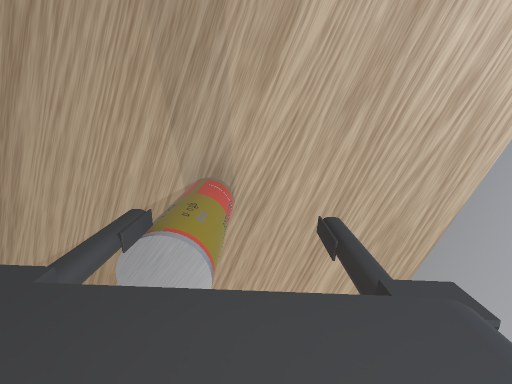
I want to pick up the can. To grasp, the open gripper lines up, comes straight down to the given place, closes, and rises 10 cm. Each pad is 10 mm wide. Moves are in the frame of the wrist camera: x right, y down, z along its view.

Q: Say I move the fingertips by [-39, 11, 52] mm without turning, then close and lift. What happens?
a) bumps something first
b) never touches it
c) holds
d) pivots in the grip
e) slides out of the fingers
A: c

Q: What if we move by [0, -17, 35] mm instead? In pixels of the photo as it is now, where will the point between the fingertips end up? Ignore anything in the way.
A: [239, 191]

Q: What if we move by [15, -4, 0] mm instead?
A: [261, 213]

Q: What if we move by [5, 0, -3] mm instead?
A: [243, 221]

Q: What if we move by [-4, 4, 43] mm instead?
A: [235, 218]

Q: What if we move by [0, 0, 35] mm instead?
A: [239, 214]

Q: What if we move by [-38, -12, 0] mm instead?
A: [169, 199]

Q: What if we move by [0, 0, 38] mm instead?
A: [239, 214]
